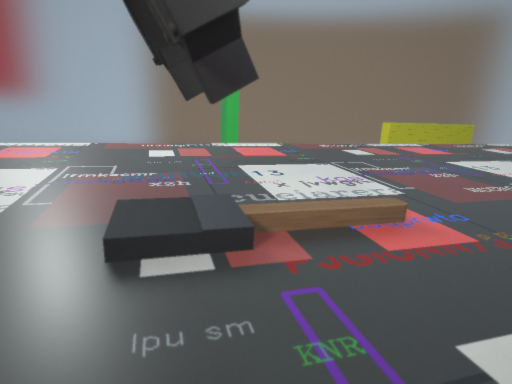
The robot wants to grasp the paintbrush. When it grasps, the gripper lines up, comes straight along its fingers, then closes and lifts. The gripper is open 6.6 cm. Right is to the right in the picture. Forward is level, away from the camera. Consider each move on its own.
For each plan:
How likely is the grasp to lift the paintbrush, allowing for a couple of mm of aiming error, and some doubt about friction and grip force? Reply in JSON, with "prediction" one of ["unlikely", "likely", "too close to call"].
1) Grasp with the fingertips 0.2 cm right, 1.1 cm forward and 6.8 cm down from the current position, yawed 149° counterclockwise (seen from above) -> {"prediction": "too close to call"}
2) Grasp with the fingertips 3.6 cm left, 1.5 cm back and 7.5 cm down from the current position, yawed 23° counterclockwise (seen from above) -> {"prediction": "unlikely"}
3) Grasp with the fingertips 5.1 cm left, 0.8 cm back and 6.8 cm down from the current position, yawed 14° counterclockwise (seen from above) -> {"prediction": "unlikely"}
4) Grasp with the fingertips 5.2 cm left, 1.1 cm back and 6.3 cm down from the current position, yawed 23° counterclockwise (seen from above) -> {"prediction": "unlikely"}
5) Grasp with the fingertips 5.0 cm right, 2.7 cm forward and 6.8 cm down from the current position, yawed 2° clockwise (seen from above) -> {"prediction": "likely"}
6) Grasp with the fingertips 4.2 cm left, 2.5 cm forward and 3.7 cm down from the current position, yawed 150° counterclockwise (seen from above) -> {"prediction": "unlikely"}
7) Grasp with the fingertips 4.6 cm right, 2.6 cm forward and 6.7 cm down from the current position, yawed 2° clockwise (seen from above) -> {"prediction": "likely"}
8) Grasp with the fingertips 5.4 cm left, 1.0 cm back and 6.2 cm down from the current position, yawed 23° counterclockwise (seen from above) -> {"prediction": "unlikely"}
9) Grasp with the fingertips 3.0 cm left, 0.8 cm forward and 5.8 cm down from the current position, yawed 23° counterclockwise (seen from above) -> {"prediction": "unlikely"}
